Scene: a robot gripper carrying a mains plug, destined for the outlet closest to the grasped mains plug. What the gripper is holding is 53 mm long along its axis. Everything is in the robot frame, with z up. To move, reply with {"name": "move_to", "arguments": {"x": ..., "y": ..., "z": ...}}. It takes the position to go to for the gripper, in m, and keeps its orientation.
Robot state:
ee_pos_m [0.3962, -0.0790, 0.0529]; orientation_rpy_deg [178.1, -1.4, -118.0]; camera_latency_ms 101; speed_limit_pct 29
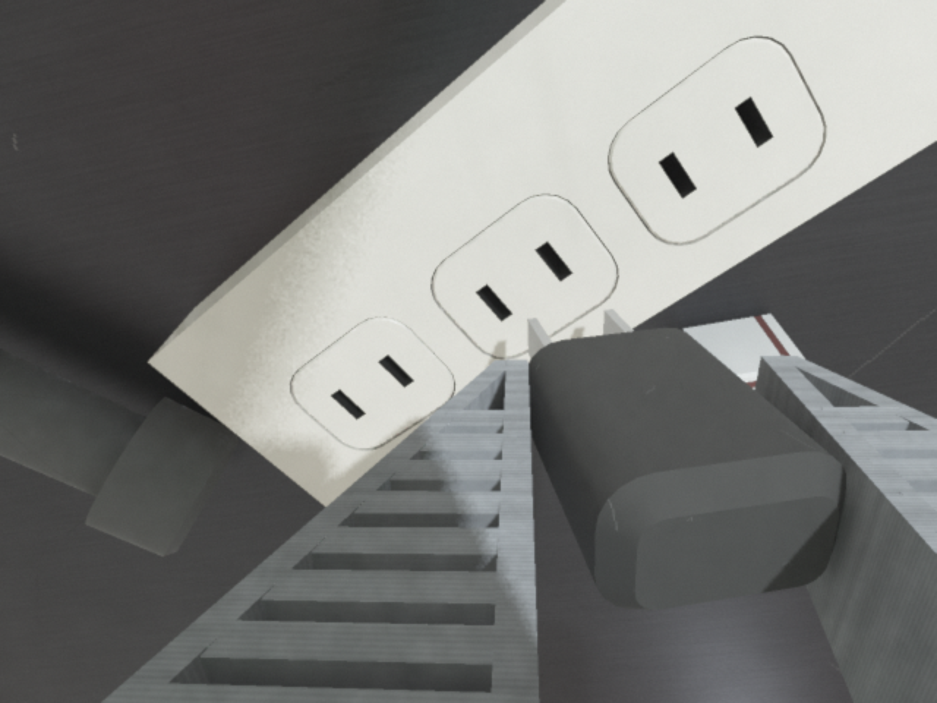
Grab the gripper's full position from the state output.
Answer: [0.3962, -0.0790, 0.0529]
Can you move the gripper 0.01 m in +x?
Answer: {"name": "move_to", "arguments": {"x": 0.4062, "y": -0.0790, "z": 0.0529}}
